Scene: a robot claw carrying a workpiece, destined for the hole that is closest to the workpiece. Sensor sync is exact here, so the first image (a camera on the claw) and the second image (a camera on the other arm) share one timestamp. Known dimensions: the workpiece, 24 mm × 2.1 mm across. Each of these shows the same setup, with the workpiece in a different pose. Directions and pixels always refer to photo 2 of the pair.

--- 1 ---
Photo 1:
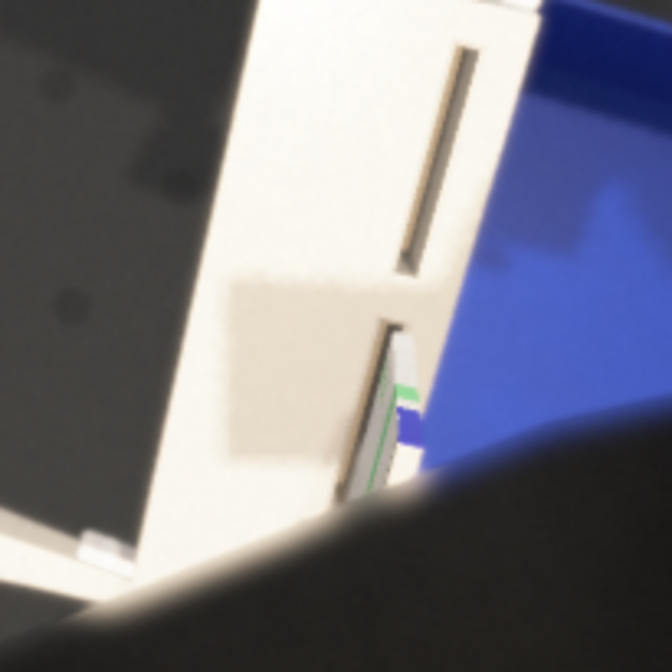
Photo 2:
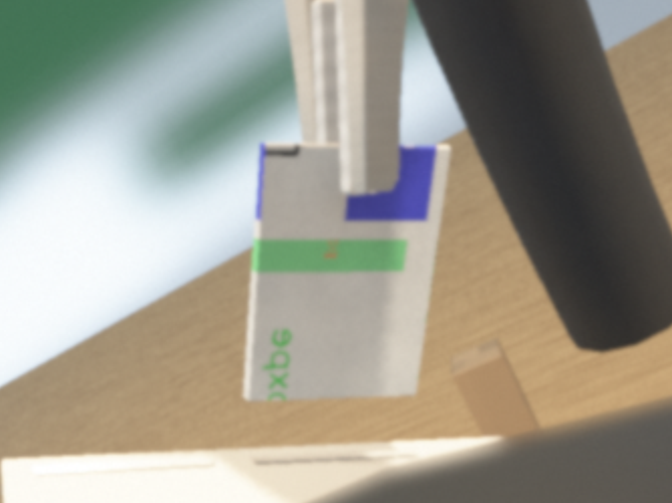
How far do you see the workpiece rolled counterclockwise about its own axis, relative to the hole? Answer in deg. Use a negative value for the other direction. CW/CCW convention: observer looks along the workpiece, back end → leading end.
0.5
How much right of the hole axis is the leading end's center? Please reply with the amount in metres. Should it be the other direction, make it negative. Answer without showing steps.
-0.0020
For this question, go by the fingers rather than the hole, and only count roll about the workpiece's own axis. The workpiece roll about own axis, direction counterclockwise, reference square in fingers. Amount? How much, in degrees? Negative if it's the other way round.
-9.7
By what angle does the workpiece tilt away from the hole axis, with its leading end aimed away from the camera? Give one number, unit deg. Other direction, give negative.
3.1

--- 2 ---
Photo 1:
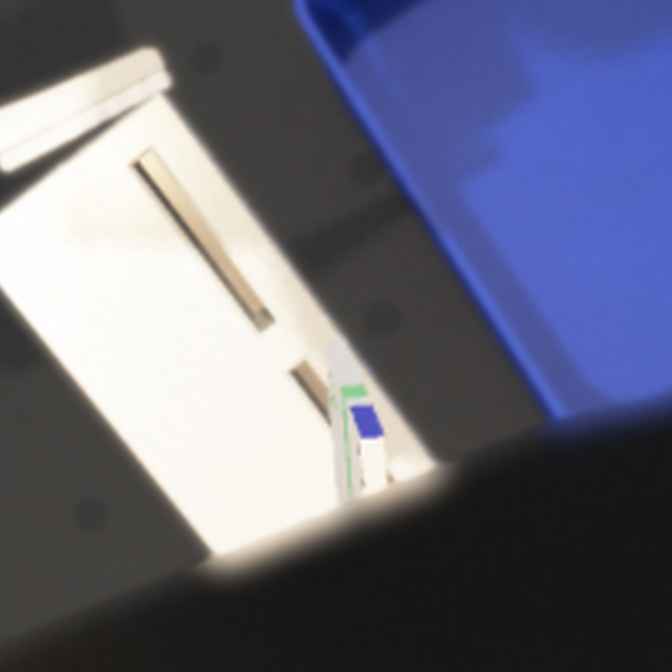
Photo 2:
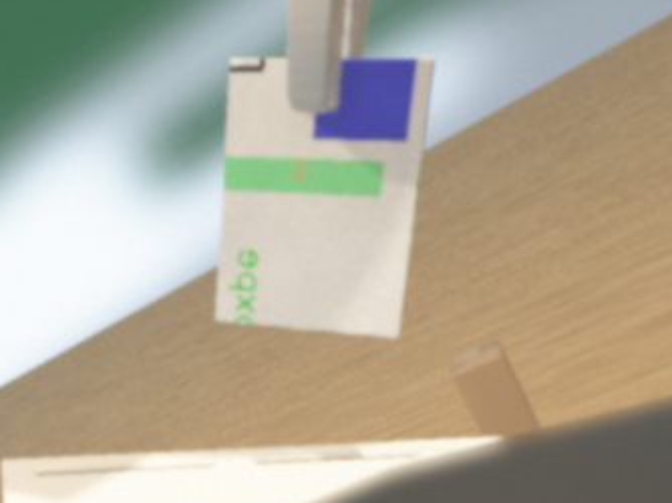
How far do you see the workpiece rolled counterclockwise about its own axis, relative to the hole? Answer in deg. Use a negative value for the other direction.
-31.1
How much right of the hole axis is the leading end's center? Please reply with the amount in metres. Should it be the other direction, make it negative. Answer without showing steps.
-0.0060
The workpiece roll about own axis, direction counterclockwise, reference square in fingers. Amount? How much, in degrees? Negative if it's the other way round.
7.6
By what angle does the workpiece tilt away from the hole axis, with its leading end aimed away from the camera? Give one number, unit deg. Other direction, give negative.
1.0

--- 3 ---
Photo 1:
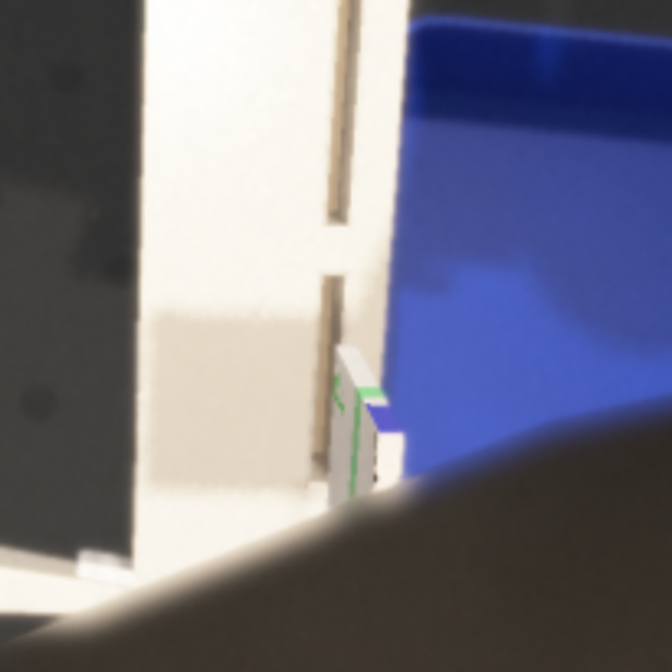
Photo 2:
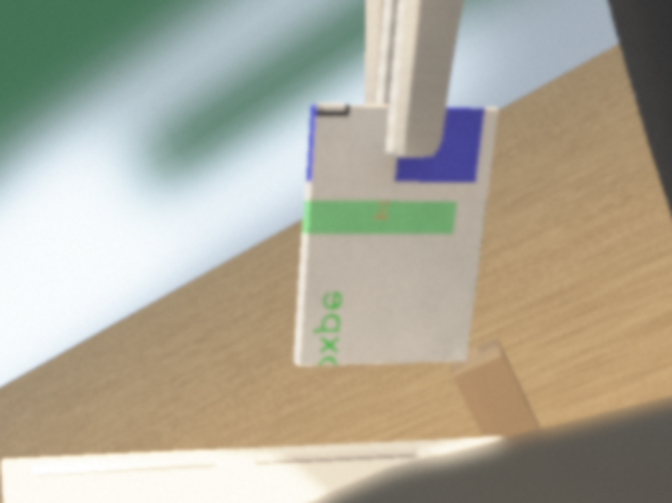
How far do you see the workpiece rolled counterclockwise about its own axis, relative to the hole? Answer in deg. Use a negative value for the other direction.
0.0
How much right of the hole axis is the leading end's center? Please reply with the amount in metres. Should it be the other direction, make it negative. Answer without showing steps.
0.0043
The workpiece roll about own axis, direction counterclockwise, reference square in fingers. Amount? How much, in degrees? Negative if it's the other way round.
0.0
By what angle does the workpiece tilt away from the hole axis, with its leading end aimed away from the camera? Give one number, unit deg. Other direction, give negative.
0.0

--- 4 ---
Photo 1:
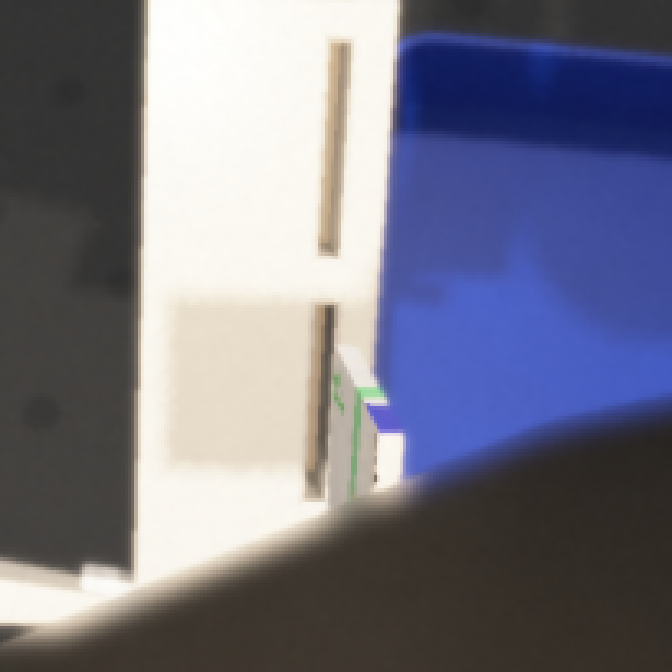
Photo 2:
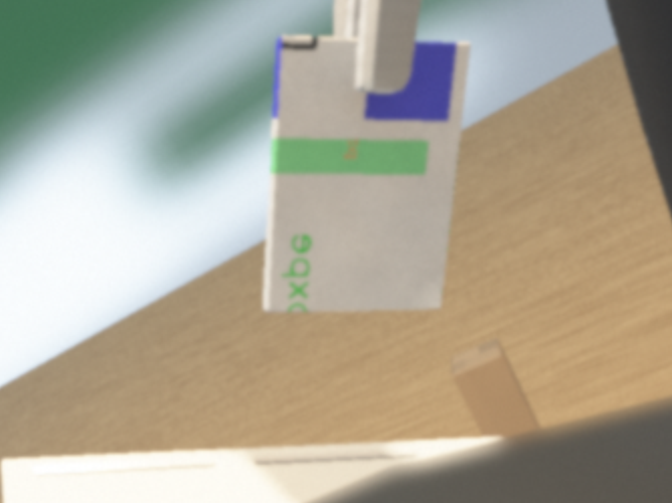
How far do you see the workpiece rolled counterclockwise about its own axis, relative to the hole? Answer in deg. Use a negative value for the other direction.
0.0
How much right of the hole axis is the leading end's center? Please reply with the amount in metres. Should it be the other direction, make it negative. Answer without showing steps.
0.0000
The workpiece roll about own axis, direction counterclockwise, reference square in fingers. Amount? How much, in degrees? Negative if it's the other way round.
0.0
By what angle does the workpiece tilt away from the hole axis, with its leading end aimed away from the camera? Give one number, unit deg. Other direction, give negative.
0.0

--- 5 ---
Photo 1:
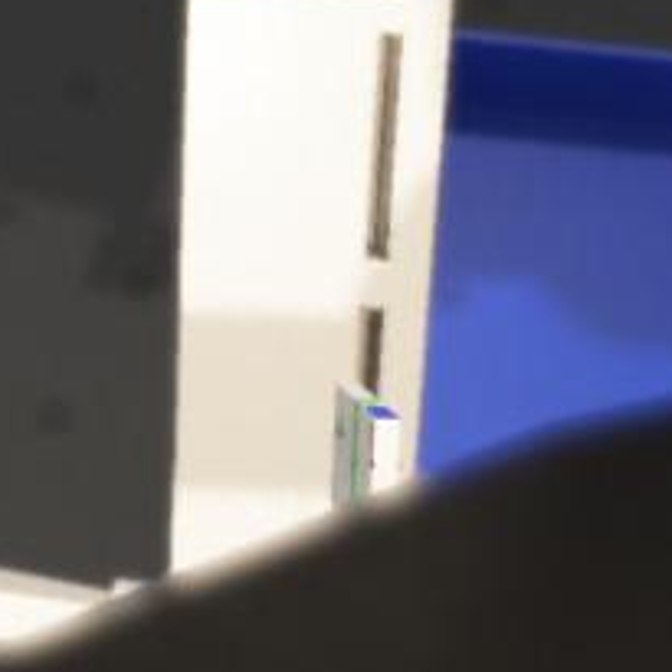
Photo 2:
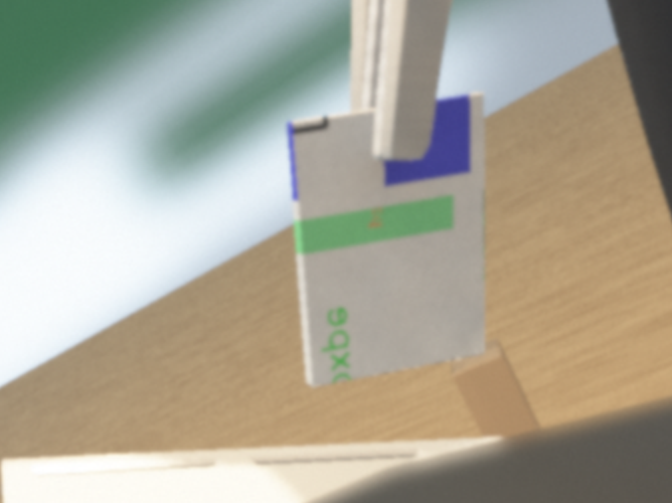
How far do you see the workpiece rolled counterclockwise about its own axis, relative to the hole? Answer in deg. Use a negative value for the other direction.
0.2
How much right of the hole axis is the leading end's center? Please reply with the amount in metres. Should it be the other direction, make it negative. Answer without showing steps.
0.0063
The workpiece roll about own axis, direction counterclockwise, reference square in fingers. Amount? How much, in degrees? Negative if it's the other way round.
0.1
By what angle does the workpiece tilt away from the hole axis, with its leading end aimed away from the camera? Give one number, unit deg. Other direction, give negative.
4.4
